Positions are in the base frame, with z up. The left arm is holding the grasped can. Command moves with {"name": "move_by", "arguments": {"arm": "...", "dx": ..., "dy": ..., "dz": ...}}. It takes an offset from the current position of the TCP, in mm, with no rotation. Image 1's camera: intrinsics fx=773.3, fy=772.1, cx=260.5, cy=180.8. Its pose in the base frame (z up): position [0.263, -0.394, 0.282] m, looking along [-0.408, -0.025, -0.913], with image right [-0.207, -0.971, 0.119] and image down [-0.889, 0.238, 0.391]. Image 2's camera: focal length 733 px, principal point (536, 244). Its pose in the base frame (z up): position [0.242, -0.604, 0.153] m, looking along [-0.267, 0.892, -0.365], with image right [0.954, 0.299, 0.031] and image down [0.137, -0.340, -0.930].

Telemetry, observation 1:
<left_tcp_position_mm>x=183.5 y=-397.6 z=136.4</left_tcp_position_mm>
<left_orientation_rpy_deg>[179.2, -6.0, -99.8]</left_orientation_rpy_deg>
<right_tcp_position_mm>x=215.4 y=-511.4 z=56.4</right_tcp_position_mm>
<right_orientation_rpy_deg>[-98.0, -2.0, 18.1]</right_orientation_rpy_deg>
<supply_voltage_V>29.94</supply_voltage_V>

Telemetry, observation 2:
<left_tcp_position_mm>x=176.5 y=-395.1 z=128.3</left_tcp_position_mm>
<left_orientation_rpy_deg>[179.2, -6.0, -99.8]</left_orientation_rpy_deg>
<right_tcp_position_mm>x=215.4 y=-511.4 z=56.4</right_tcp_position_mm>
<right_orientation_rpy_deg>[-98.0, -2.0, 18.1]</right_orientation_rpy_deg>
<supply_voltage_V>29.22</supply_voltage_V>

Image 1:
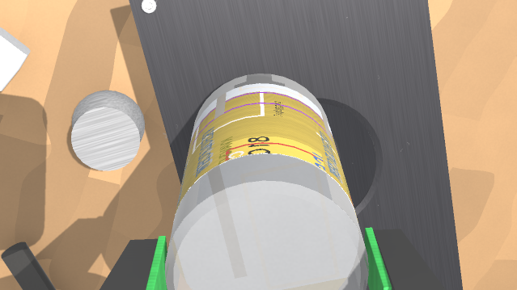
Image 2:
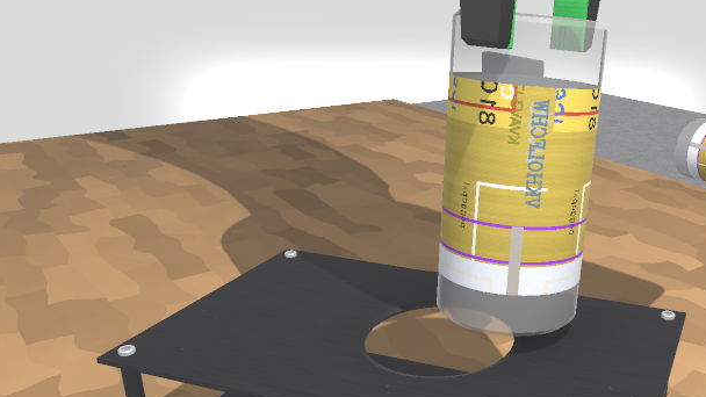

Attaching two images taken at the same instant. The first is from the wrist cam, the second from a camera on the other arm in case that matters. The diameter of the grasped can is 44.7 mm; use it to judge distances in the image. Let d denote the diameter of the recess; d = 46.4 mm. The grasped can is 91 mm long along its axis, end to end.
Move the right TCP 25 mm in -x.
{"name": "move_by", "arguments": {"arm": "right", "dx": -25.0, "dy": 0.0, "dz": 0.0}}

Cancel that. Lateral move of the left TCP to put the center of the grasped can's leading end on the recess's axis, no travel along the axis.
{"name": "move_by", "arguments": {"arm": "left", "dx": -16.8, "dy": -14.2, "dz": 0.0}}

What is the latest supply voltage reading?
29.22 V
